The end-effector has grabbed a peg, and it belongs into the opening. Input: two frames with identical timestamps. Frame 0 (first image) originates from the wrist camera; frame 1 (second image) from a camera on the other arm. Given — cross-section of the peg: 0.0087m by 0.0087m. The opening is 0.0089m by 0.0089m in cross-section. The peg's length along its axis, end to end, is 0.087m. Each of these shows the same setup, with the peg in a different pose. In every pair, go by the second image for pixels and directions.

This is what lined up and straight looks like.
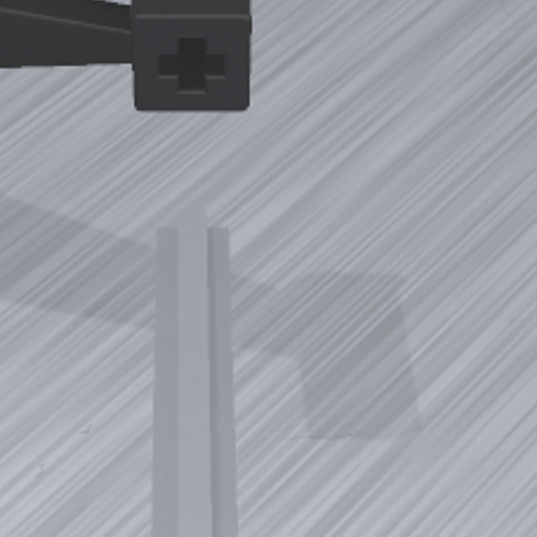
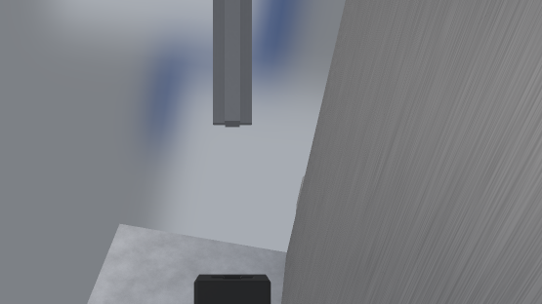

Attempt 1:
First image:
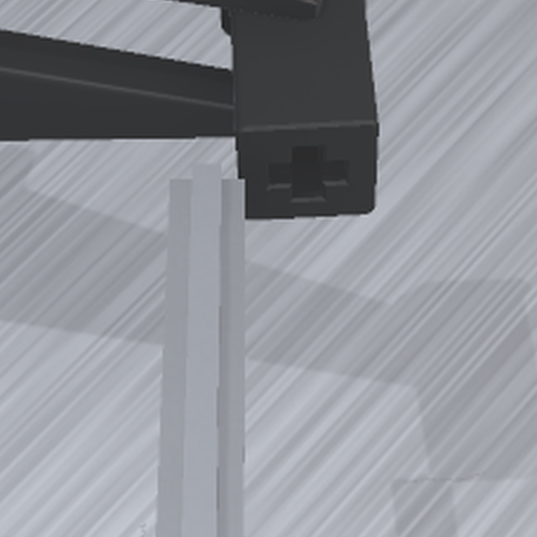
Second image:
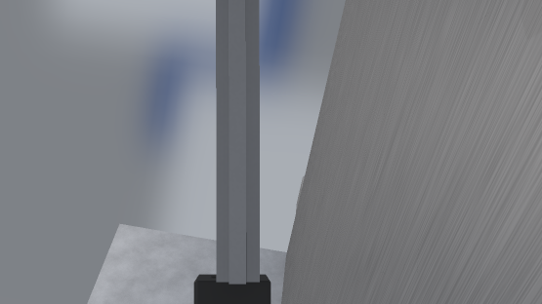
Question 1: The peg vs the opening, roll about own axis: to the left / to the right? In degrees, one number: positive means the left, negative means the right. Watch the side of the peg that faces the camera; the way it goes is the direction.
+2.4

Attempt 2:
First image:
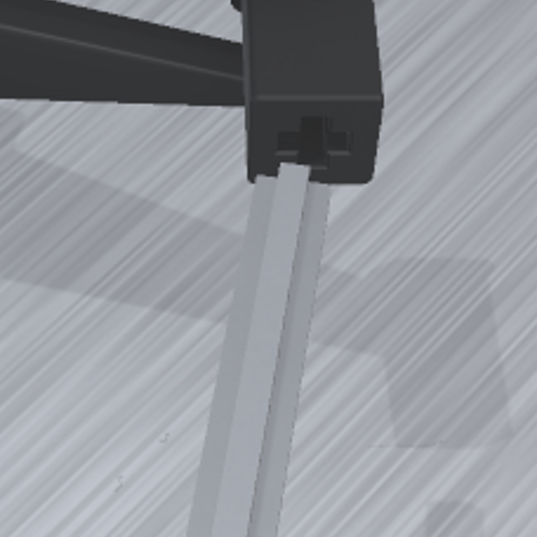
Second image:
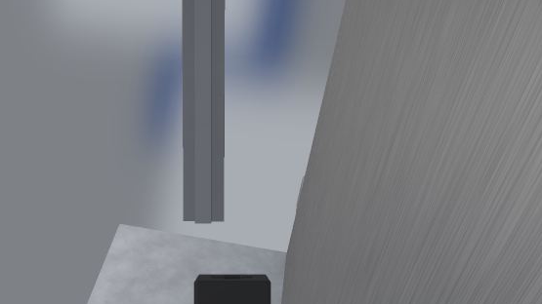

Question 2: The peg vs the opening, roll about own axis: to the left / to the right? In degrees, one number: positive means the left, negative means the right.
0.0

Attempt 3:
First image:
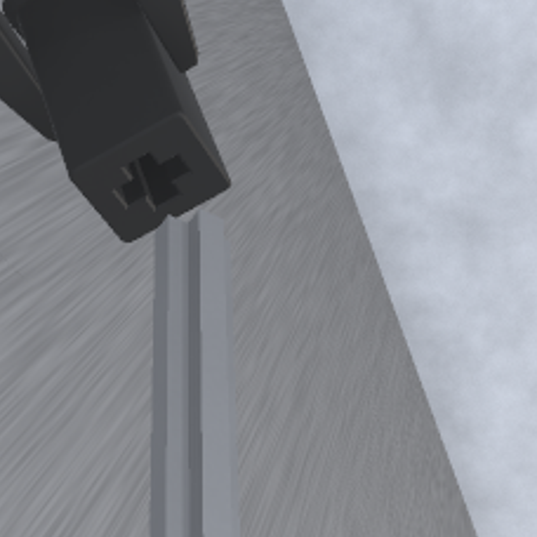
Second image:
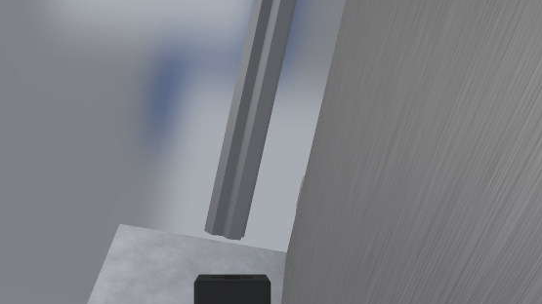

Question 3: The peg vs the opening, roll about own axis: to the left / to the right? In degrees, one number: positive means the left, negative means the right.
-33.5
